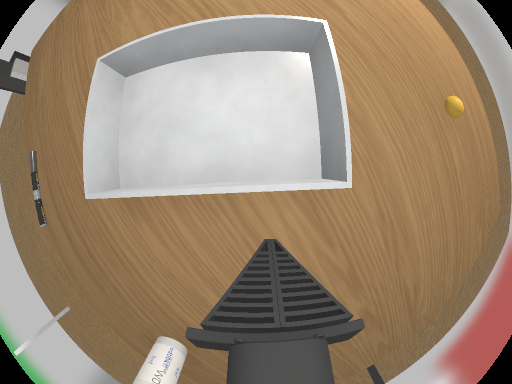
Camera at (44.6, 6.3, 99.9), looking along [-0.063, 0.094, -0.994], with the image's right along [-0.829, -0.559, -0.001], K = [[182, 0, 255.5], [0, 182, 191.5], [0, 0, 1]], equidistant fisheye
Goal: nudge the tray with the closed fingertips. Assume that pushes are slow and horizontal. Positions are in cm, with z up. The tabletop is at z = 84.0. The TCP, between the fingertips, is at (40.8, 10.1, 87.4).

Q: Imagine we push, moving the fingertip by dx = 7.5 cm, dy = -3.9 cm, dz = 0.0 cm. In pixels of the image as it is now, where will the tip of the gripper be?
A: (213, 141)

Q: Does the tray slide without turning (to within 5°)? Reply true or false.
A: true
